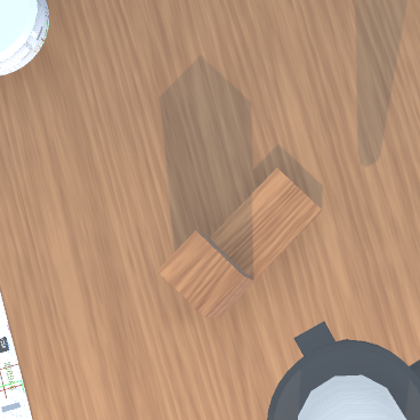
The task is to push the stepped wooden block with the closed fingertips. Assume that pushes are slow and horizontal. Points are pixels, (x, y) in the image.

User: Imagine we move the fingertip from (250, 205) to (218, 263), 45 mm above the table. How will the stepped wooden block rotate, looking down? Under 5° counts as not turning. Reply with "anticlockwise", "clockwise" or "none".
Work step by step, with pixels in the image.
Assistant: In the image, it goes mostly down.
The center of mass is at (222, 263). Projected to the push's height, it's at (218, 262).
The push's line passes through the center of mass.
Pushing down, through the center of mass, slides it with almost no turn.
Answer: none
